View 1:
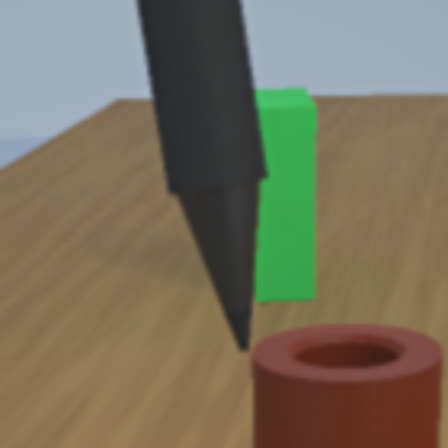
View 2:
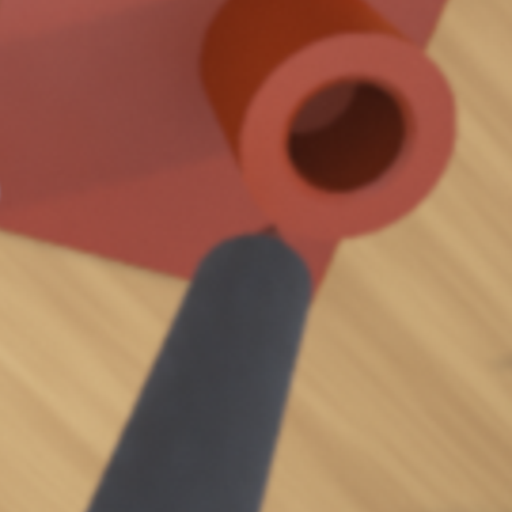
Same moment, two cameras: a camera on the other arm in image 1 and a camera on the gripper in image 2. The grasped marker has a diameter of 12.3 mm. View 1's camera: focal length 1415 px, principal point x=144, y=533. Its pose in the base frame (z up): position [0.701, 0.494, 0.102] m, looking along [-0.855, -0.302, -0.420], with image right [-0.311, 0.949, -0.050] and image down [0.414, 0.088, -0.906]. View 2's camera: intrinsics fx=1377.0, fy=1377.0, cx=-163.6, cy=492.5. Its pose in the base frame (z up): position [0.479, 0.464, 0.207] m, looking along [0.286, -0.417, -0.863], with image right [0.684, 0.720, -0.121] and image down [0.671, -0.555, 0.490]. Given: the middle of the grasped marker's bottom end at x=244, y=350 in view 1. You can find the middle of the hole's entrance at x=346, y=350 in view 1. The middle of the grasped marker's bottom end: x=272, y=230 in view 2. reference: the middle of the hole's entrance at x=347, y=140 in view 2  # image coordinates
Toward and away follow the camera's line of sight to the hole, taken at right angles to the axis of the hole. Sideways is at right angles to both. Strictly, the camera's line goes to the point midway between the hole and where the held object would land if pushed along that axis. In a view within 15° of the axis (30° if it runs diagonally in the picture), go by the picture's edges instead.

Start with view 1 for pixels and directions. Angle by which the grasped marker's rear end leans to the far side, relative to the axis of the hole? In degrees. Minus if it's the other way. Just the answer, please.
11.8
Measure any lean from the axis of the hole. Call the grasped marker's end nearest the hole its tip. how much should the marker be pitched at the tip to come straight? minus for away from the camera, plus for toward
-11.8°
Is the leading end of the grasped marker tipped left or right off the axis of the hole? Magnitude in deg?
8.2° right
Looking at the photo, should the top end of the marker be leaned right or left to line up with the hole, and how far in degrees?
Right, 8.2°
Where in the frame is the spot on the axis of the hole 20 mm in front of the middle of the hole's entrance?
x=348, y=187
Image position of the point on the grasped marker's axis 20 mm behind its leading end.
x=218, y=187
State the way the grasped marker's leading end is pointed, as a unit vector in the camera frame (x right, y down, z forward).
[0.17, 0.96, 0.21]
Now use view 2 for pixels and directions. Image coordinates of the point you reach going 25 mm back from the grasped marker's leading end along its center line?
x=245, y=307
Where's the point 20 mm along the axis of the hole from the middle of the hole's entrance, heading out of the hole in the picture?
x=387, y=194
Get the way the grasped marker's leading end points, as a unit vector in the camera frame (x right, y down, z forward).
[0.36, -0.47, 0.81]
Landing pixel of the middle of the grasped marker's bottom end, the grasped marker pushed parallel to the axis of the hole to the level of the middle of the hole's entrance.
x=271, y=229
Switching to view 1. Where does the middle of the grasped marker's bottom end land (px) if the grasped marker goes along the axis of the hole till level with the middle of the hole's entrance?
x=244, y=353
